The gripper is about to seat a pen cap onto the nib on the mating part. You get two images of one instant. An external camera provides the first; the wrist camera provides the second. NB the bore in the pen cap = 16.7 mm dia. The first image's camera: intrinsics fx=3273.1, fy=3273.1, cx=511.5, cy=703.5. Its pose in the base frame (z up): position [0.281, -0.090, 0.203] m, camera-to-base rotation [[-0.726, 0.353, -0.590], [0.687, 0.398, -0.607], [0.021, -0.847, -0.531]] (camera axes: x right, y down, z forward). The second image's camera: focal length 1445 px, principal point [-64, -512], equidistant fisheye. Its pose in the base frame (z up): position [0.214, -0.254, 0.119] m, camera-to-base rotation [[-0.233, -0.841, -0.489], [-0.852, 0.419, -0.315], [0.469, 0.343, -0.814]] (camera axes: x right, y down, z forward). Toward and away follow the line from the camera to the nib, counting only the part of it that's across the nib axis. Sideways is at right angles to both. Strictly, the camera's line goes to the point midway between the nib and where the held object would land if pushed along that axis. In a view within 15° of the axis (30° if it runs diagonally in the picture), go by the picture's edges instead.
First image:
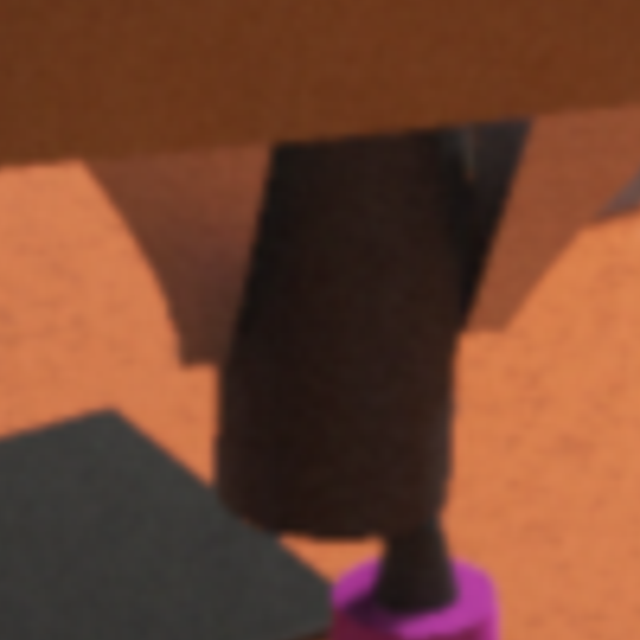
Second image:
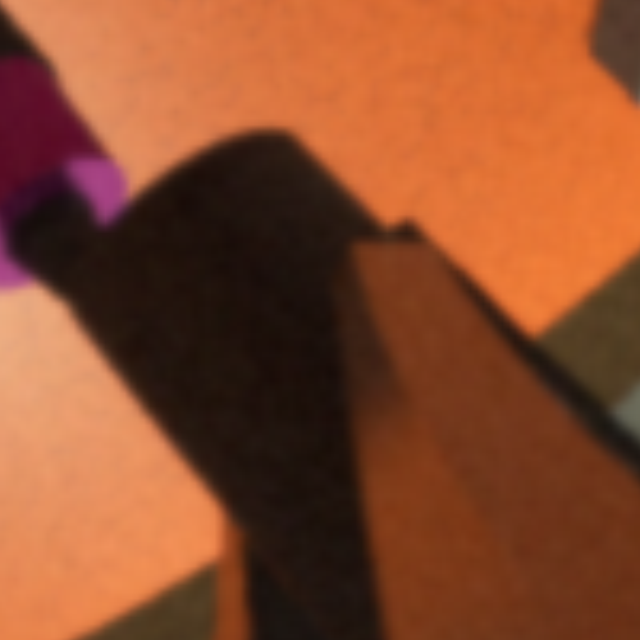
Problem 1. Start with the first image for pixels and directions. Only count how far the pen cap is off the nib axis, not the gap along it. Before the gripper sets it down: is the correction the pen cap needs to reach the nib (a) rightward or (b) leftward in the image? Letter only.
a

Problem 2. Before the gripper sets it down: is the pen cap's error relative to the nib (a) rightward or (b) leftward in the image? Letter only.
b

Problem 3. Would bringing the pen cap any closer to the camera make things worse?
No

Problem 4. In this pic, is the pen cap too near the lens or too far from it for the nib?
Too far

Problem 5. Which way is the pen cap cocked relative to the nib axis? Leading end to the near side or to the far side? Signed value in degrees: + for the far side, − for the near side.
-1
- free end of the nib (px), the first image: [415, 518]
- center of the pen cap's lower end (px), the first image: [332, 489]
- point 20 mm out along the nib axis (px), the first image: [417, 299]
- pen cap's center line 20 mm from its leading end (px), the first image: [339, 268]
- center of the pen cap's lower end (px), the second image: [187, 230]
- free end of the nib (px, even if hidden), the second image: [101, 295]
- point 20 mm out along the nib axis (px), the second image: [271, 499]
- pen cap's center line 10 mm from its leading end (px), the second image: [274, 329]
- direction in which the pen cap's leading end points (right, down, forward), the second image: [-0.48, -0.38, 0.79]
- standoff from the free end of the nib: 1.0 mm
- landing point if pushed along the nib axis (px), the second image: [178, 220]
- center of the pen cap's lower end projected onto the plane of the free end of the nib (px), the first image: [332, 500]
